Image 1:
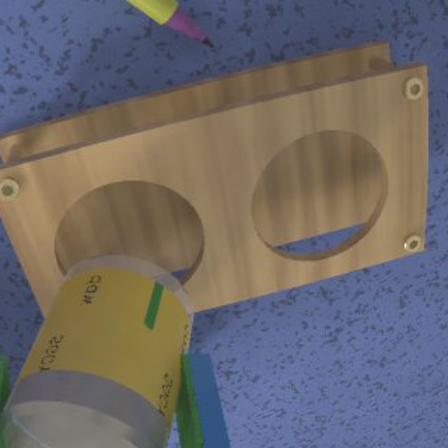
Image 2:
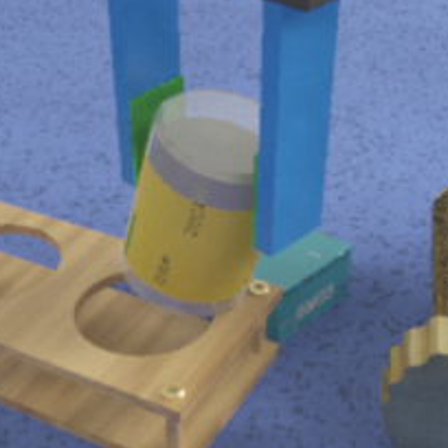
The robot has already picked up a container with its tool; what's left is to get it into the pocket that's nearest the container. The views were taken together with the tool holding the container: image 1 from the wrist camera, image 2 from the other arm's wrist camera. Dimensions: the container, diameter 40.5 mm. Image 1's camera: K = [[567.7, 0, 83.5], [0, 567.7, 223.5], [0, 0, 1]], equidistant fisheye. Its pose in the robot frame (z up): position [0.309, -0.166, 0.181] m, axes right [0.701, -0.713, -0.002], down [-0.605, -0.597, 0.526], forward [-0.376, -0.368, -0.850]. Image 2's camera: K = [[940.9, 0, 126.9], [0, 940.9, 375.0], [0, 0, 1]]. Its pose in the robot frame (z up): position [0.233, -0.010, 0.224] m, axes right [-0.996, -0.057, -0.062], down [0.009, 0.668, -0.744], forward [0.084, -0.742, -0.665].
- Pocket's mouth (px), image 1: (130, 247)
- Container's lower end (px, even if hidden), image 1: (127, 303)
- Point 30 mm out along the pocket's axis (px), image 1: (138, 316)
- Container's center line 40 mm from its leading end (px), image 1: (91, 411)
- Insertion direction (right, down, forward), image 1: [0.00, -0.53, 0.85]
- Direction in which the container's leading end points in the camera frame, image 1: [0.27, -0.58, 0.77]
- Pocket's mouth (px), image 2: (144, 310)
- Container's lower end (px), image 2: (182, 273)
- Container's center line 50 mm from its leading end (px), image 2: (224, 143)
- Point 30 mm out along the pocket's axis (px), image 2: (138, 227)
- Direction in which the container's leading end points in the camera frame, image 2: [-0.19, 0.63, 0.76]
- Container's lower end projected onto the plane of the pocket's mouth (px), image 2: (182, 288)
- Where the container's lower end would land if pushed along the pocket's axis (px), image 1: (126, 291)
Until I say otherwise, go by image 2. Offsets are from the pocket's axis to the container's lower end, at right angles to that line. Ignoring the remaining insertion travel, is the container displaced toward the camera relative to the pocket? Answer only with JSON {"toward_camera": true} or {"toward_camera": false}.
{"toward_camera": false}
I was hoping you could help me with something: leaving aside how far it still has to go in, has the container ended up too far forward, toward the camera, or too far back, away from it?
back
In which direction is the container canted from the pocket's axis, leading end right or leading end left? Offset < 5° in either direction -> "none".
Left
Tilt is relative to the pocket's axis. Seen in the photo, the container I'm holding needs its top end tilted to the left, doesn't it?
Yes
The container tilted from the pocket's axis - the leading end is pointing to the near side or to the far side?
Far side
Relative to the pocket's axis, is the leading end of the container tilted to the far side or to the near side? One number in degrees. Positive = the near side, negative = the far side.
-8
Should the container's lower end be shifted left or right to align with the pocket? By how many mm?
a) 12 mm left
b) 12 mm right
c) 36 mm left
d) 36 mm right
a
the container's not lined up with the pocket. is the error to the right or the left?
to the right
